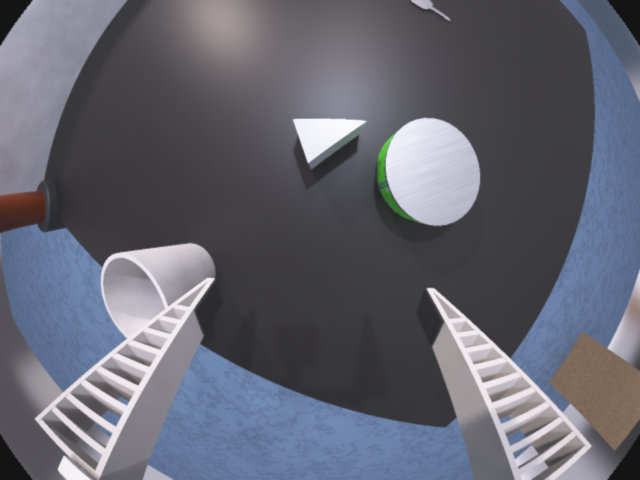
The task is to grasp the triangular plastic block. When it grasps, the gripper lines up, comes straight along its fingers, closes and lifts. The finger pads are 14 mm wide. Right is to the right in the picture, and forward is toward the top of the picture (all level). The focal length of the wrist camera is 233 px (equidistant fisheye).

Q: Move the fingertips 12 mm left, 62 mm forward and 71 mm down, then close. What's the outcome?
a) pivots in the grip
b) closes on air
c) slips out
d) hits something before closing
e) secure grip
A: b

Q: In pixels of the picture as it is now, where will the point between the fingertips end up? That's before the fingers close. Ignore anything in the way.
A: (304, 170)

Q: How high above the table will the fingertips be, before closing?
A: 38 mm
